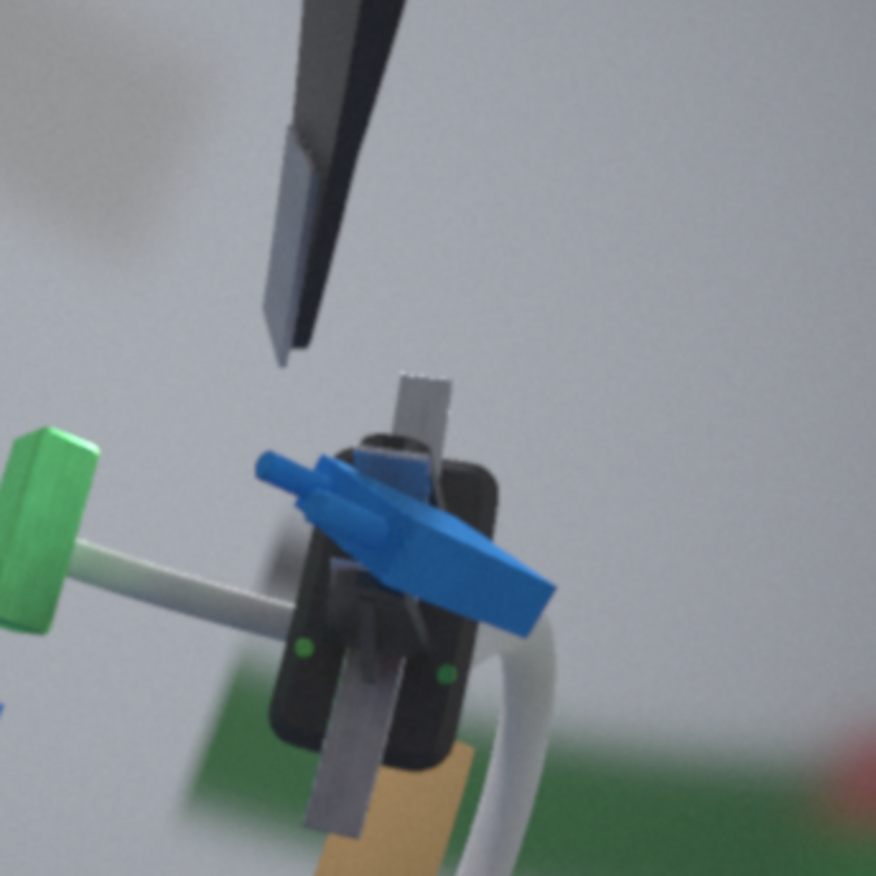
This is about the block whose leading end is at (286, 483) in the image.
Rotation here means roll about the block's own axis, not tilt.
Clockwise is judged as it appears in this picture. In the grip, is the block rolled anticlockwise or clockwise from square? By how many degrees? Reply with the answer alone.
29° clockwise
